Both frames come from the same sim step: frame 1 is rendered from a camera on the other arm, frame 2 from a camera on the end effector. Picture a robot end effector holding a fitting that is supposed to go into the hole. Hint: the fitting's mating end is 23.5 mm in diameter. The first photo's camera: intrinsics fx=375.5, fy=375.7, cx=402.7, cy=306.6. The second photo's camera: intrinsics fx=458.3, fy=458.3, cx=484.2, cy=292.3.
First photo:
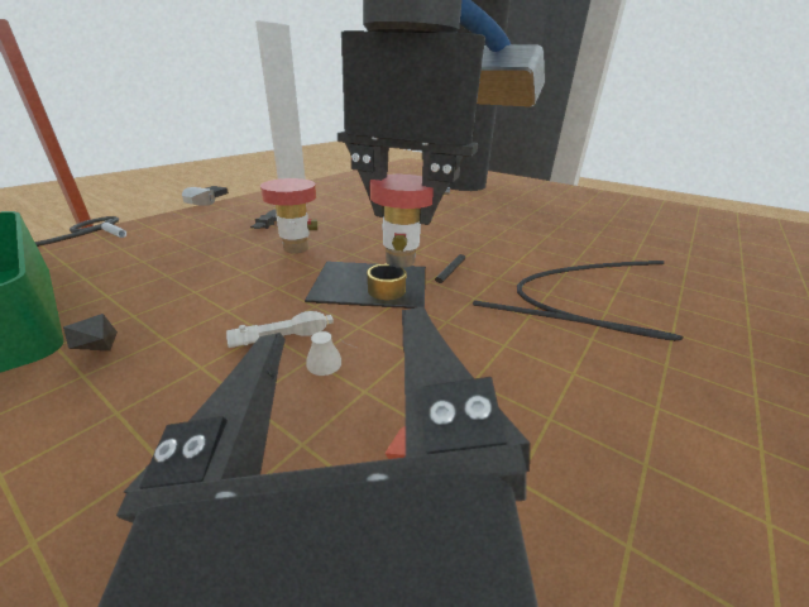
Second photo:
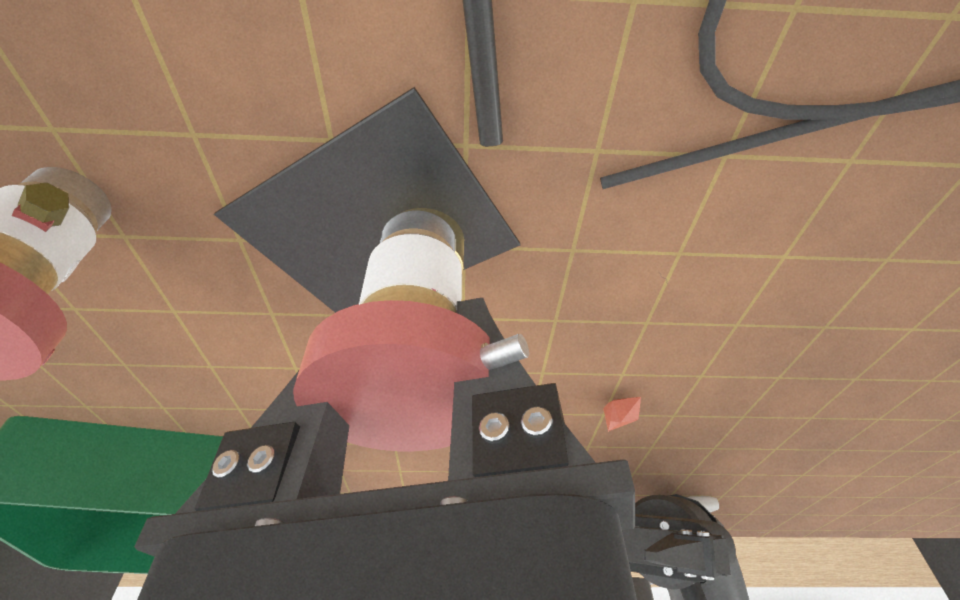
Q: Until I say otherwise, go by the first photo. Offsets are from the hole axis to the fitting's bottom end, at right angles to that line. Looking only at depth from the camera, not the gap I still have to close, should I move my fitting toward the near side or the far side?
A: Toward the near side.
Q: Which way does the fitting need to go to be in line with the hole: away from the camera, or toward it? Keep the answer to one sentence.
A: It needs to go toward the camera.
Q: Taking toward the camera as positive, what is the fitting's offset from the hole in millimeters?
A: -12.8 mm
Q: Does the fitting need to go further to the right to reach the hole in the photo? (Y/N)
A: N
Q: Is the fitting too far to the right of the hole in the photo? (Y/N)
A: Y
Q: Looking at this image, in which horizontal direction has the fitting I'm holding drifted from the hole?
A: To the right.
